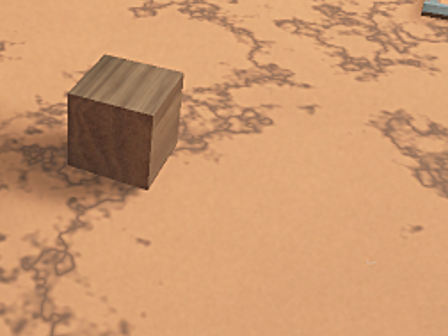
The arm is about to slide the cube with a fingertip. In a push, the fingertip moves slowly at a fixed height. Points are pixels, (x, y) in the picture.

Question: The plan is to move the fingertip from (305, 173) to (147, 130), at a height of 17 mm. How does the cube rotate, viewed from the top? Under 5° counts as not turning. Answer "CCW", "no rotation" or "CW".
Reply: CW
